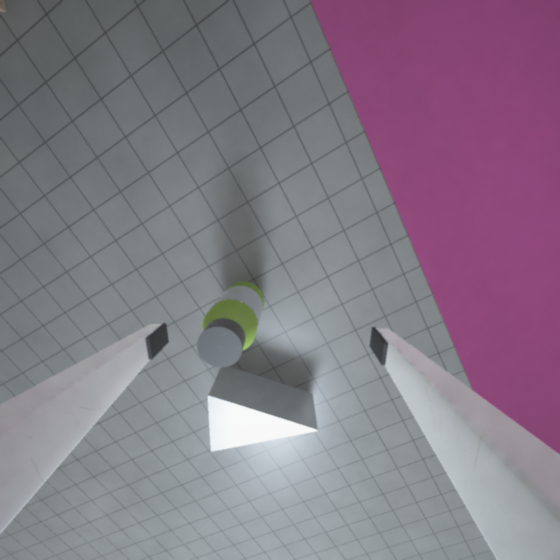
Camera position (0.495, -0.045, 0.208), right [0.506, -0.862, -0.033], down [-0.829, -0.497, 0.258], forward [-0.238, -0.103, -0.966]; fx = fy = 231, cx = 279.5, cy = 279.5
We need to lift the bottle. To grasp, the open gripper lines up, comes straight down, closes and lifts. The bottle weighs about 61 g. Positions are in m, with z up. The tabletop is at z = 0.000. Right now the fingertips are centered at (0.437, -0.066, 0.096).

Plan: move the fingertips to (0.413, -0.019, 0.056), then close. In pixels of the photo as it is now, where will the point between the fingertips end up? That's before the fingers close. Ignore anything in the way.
(198, 302)

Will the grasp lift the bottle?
No.
